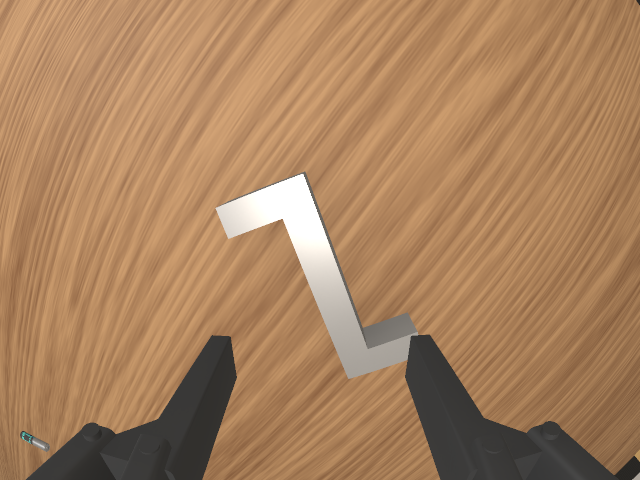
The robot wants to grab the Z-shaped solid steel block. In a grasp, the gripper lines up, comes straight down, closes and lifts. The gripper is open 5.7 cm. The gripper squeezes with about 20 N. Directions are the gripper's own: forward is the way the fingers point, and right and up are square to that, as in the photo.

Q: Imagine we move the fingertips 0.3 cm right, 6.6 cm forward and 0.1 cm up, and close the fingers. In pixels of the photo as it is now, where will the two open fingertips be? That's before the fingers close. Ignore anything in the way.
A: (269, 281) and (382, 280)

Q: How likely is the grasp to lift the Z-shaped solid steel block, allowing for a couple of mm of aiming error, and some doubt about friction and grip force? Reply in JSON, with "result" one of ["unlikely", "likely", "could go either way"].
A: {"result": "likely"}

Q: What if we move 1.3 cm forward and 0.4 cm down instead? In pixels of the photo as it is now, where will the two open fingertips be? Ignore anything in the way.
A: (243, 346) and (398, 346)

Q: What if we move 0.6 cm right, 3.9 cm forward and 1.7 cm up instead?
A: (267, 270) and (403, 269)
